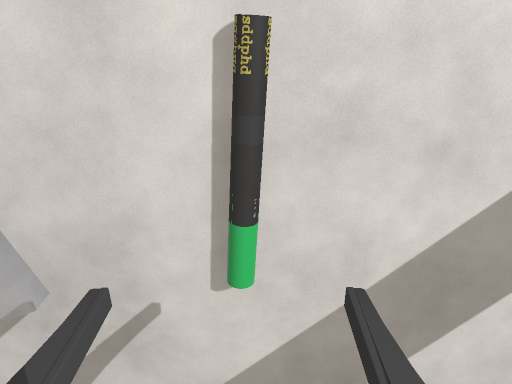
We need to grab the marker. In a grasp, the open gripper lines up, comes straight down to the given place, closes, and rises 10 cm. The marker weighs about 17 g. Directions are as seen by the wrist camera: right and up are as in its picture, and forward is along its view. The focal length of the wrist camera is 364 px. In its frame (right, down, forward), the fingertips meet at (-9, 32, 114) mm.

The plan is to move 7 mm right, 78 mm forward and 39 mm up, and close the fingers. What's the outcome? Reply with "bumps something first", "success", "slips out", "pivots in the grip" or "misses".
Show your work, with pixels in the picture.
Open fingertips: (182, 179) and (321, 178)
Their height above the table: 5 mm
Way in: clear.
The fingers overlap it by 11 mm from their tips.
Width at the pads: 15 mm
Once gripped, the pads press on it head-on.
Weight: about 17 g
Center of mass: (245, 168), 7 mm horizontally from the middle of where it's gripped
The pads can hold that.
Answer: success
